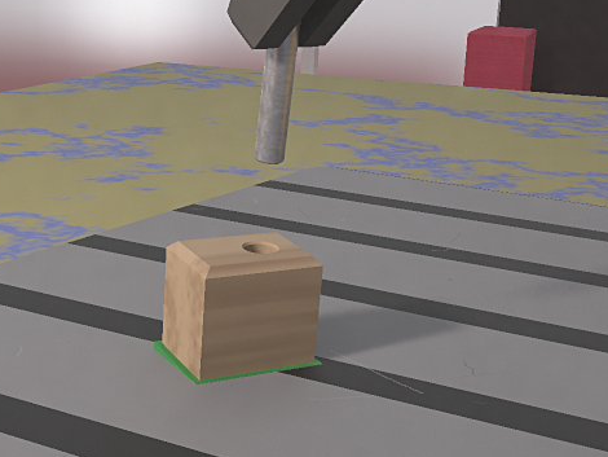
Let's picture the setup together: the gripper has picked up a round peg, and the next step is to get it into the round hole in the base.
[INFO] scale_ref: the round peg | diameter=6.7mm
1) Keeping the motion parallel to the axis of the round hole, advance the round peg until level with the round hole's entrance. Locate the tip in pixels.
[262, 248]
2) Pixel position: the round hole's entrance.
[260, 247]
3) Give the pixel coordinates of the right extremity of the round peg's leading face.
[281, 161]
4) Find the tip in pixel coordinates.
[269, 160]
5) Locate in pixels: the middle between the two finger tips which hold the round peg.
[273, 35]
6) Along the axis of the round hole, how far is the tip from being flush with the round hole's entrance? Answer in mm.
20.7 mm
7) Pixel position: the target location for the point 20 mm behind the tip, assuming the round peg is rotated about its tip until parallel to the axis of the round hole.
[275, 70]
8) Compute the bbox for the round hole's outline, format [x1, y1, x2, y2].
[244, 242, 276, 252]
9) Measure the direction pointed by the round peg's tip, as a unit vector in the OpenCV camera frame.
[-0.12, 0.92, 0.37]
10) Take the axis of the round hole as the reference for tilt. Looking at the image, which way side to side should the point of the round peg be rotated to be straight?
Right
